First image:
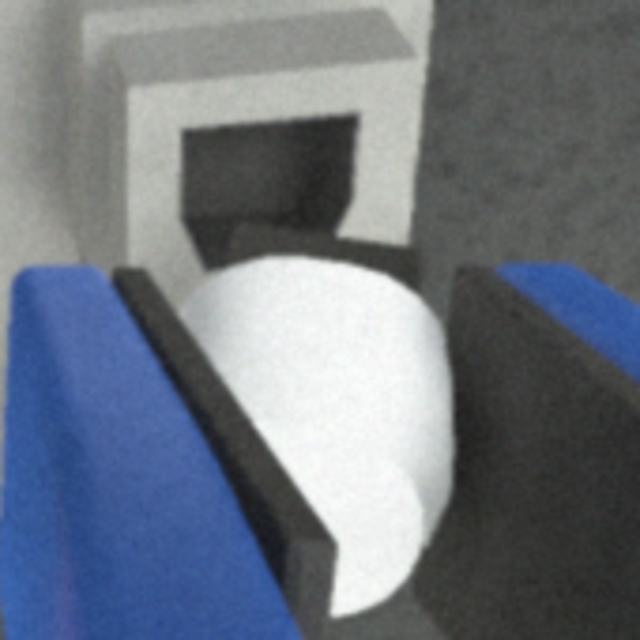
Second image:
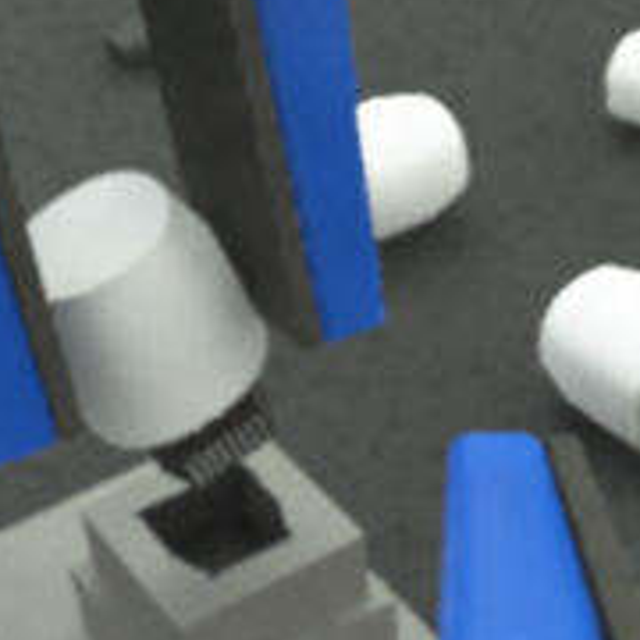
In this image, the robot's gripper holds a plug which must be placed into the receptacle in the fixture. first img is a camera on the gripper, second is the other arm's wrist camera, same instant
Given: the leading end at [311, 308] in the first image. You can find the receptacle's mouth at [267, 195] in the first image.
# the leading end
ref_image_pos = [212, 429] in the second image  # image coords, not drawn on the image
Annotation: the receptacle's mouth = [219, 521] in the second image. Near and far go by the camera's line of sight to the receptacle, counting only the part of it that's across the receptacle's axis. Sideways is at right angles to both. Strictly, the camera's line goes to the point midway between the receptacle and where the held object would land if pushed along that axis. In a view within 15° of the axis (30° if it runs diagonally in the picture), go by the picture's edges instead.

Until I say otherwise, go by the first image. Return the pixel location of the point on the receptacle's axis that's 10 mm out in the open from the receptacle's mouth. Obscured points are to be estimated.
[299, 263]
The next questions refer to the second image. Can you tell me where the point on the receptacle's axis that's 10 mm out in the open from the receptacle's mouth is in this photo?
[208, 448]
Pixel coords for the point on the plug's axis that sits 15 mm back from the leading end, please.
[145, 324]
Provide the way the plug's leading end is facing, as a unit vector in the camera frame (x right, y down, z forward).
[0.34, 0.60, 0.72]
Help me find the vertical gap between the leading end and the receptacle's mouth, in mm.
14
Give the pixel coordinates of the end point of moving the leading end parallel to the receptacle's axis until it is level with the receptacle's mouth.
[227, 529]
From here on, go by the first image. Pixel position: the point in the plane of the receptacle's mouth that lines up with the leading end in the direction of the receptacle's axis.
[266, 212]
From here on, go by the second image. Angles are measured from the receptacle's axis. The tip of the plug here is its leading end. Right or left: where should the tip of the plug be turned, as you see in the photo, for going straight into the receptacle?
left
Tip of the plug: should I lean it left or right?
Left.
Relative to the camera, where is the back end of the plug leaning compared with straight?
Toward the camera
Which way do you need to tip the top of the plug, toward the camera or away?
away
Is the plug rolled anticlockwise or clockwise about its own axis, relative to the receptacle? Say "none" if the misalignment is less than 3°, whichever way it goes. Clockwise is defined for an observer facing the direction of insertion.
clockwise
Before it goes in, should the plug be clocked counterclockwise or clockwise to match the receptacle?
counterclockwise
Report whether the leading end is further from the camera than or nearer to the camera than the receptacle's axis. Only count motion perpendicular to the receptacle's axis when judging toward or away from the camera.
nearer
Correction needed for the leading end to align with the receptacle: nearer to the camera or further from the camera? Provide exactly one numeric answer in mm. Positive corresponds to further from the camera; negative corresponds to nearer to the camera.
+1
